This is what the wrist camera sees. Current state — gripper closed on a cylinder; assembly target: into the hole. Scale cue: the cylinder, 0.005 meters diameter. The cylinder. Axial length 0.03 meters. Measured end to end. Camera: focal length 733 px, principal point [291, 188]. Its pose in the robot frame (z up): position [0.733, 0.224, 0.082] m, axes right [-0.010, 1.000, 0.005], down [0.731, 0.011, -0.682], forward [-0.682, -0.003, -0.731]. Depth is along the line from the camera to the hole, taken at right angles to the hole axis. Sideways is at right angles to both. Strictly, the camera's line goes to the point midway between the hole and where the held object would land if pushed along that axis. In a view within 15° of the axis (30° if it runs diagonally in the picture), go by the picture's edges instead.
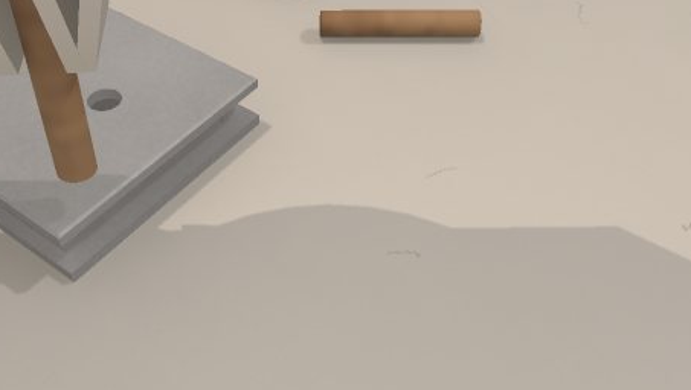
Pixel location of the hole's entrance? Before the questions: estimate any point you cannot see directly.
[104, 99]

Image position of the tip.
[77, 169]

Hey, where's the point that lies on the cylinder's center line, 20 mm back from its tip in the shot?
[42, 28]

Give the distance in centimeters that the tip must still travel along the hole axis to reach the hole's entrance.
0.66 cm

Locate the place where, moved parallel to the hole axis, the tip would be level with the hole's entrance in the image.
[87, 204]

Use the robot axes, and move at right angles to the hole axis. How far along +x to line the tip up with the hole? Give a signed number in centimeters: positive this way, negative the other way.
-2.13

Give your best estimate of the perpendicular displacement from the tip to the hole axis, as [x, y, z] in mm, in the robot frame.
[-21.3, -1.7, 0.0]

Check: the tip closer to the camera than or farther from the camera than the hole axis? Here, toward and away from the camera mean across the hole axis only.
Closer

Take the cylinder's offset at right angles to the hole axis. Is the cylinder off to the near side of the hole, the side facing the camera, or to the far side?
near

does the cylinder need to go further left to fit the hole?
no

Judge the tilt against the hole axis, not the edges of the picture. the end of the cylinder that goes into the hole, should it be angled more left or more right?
right

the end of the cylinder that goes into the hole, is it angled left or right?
left

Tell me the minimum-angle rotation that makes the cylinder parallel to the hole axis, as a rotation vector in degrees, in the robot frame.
[0, 4, 0]

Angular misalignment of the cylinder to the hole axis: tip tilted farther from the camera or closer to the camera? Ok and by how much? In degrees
Closer, 4°

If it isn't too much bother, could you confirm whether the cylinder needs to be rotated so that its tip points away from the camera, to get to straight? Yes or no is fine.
Yes

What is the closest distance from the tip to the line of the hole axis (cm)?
2.14 cm

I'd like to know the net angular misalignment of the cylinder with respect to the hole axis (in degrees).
4°
